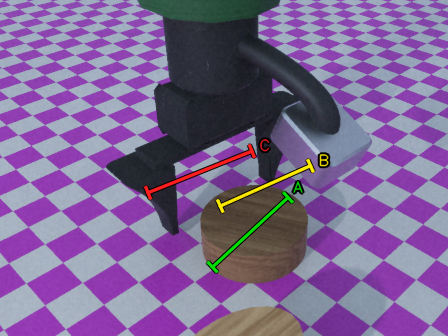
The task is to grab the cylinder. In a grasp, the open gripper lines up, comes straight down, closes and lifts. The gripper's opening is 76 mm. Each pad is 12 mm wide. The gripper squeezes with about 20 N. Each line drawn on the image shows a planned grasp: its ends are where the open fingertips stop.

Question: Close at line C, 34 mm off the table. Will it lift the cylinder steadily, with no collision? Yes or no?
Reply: No
